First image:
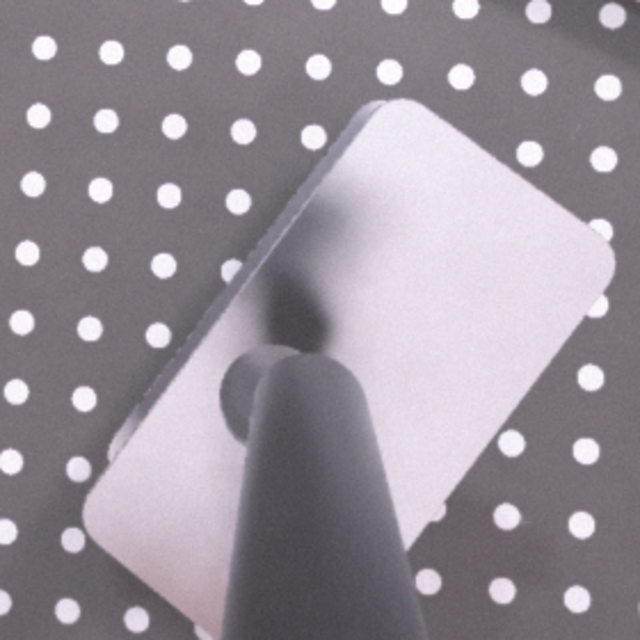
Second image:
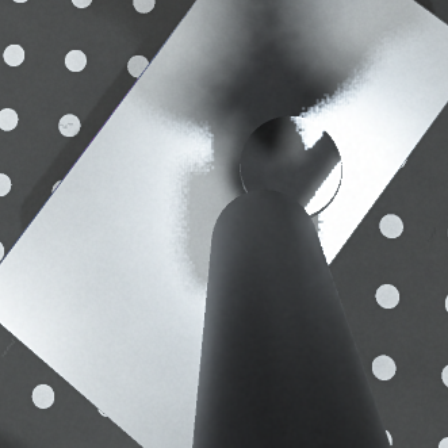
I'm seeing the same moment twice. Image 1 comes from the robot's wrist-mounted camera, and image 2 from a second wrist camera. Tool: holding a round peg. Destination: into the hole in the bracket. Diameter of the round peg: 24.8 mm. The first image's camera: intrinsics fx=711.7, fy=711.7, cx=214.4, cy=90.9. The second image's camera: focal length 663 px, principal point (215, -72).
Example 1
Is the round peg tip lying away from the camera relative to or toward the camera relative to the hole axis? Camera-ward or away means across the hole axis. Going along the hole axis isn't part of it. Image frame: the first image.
Toward
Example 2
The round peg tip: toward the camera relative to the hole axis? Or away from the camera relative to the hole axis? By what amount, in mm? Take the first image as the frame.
Toward, 9.0 mm
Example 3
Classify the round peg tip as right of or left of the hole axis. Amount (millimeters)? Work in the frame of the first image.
Right, 8.2 mm
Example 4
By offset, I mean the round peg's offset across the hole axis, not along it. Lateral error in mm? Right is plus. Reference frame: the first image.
8.2 mm
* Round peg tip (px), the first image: (310, 410)
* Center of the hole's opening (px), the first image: (273, 400)
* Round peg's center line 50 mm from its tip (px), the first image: (318, 554)
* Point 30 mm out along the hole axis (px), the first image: (276, 456)
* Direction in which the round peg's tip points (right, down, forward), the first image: [0.11, 0.03, 0.99]
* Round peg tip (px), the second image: (264, 244)
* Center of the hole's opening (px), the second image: (290, 168)
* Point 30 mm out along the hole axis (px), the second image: (296, 202)
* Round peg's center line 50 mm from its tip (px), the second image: (279, 365)
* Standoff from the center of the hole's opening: 29.7 mm
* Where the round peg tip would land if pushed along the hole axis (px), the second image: (264, 204)
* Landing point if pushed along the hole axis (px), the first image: (302, 362)
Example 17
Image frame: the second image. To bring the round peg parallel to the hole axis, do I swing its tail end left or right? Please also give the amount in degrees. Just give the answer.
Left, 2°
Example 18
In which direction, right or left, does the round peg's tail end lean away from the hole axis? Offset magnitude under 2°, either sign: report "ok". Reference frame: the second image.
Right
